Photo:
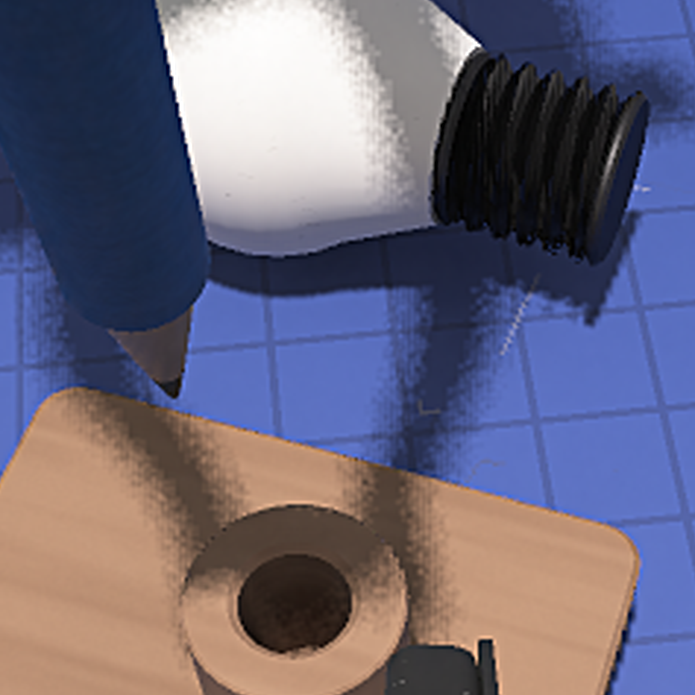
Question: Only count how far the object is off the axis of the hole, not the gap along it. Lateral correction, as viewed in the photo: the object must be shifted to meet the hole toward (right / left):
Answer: Right
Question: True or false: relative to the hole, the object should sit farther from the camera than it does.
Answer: False
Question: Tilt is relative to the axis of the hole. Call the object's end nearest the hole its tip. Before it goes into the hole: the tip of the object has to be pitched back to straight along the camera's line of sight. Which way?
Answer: Toward the lens
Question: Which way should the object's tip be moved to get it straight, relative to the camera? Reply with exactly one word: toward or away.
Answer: toward
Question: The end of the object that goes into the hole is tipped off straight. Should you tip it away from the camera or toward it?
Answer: toward
